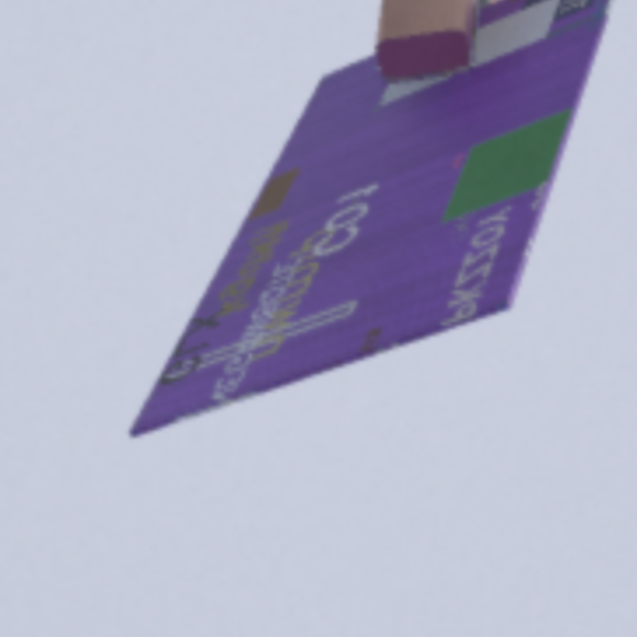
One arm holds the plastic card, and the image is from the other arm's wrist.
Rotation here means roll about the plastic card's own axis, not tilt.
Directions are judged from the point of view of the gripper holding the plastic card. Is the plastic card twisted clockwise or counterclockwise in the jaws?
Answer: Clockwise

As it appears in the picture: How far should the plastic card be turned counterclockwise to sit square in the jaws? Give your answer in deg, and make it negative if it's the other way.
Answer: -20.1

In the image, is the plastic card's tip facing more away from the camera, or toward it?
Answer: Toward
